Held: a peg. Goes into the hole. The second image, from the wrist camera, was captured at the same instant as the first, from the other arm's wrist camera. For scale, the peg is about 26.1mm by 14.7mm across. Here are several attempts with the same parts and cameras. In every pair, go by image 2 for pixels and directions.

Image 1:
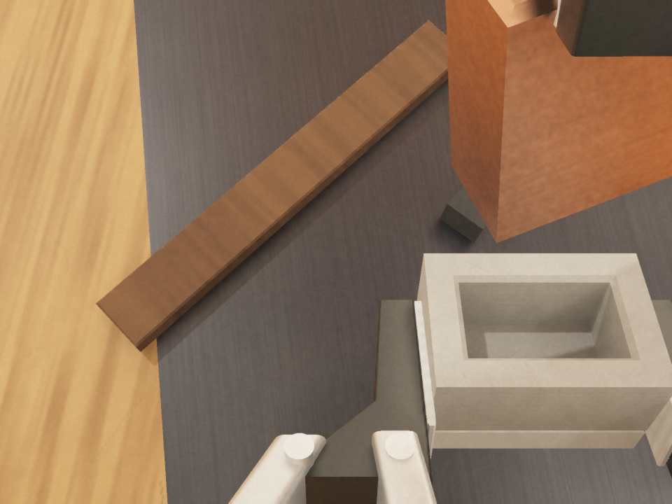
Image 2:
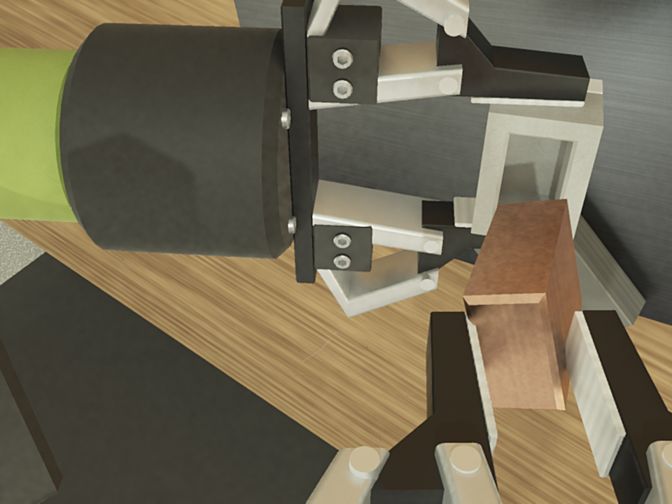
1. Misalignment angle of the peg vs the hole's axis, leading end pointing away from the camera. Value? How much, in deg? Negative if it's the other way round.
9
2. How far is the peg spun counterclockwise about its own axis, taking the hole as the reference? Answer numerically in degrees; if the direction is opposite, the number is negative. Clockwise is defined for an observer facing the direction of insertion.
19
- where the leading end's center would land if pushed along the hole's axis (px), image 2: [547, 173]

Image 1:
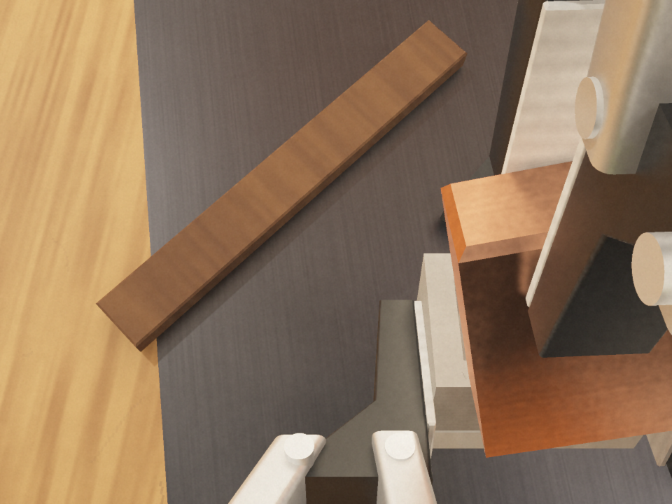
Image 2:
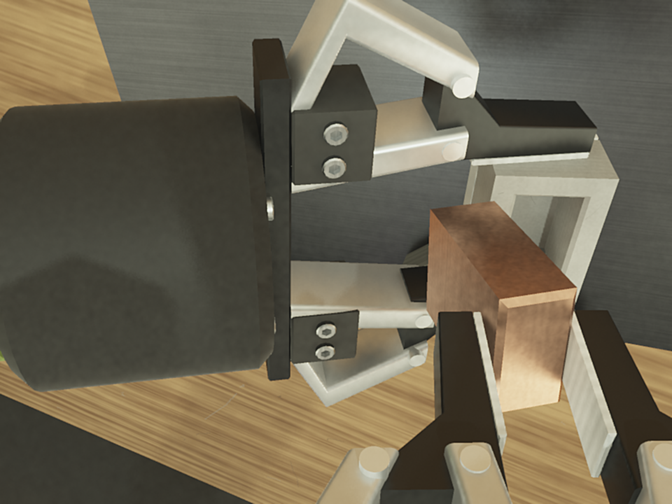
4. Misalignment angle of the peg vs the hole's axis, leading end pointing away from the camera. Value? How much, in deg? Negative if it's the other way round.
7
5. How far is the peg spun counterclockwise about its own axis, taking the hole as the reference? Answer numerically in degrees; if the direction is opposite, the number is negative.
3
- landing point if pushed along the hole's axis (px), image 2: [454, 238]
